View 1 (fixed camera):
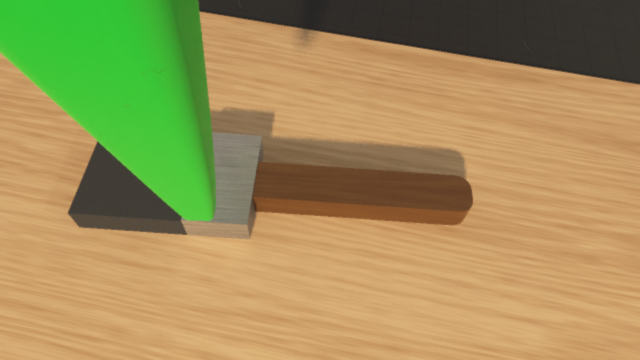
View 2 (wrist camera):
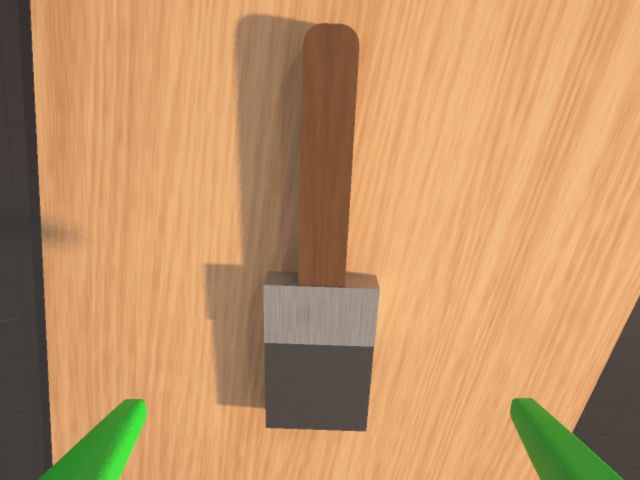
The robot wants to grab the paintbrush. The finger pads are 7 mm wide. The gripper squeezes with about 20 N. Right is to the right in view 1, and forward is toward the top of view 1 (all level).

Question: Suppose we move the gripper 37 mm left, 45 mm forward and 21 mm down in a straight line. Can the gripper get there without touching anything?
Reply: Yes
